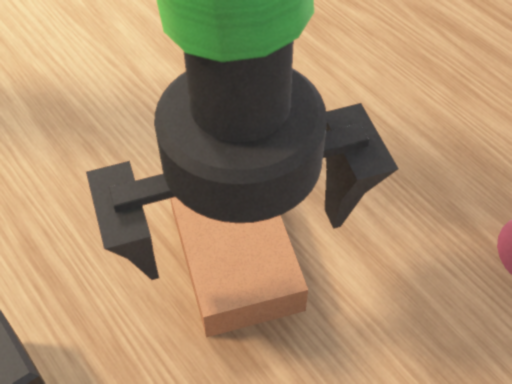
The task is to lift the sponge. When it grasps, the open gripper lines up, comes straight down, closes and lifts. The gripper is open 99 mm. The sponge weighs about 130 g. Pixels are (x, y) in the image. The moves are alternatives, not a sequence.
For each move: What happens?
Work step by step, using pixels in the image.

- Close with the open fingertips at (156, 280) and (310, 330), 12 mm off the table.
Way in: clear.
The fingers overlap it by 15 mm from their tips.
They meet a corner or a slope.
That's too steep for friction to hold.
Answer: It slips out as the fingers close.

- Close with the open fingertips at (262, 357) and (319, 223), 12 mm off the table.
Way in: clear.
The fingers overlap it by 15 mm from their tips.
They meet a corner or a slope.
That's too steep for friction to hold.
Answer: It slips out as the fingers close.
